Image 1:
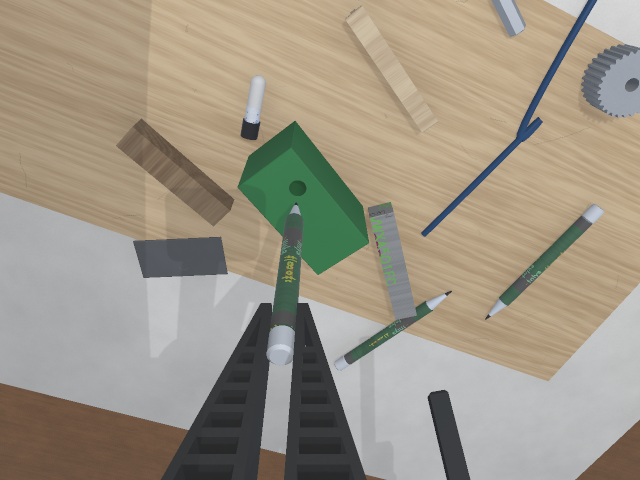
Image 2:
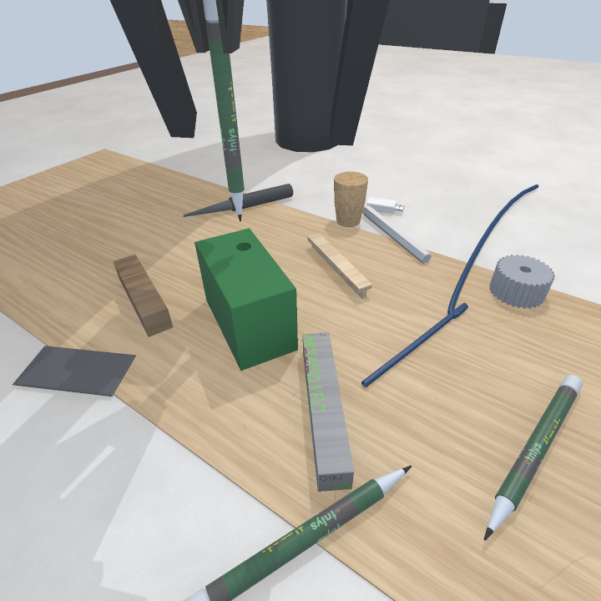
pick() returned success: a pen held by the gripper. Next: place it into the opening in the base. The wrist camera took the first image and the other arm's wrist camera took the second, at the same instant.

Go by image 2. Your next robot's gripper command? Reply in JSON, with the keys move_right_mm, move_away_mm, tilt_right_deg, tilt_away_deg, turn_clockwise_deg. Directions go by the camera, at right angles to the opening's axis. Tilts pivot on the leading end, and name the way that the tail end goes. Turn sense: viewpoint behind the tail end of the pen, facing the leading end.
{"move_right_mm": 0.1, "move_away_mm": 0.2, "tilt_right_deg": 0, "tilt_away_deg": 0, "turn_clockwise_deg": 0}
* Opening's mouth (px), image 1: [297, 188]
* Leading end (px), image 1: [296, 203]
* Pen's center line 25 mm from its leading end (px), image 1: [293, 228]
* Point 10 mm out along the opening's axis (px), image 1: [296, 196]
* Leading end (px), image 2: [240, 221]
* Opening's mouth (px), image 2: [243, 246]
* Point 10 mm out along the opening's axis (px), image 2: [241, 231]
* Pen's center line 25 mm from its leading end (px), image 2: [235, 178]
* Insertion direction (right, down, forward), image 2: [0.02, 0.77, 0.64]
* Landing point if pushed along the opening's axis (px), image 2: [243, 246]
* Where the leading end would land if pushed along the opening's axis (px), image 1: [297, 188]
